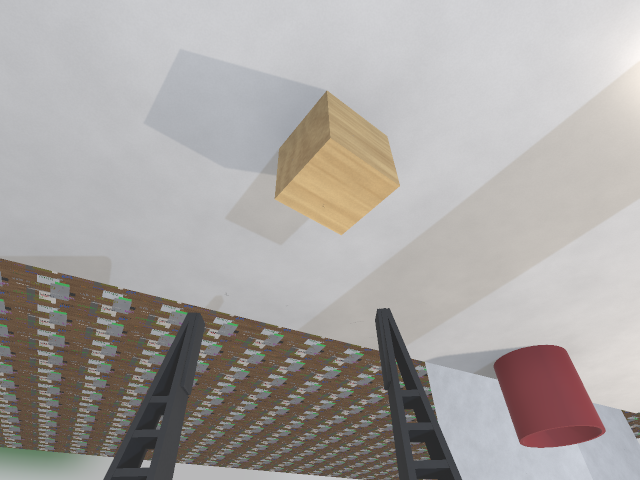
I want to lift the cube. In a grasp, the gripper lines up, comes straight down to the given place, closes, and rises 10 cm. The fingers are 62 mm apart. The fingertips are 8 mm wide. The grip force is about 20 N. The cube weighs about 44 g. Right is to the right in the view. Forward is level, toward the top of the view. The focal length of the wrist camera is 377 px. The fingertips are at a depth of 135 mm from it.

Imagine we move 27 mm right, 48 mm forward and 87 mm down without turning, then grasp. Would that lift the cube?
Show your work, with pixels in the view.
Open fingertips: [279, 76] and [426, 74]
Their height above the table: 19 mm
Way in: clear.
Between the pads: nothing. They close 12 mm to the side of it.
Answer: No
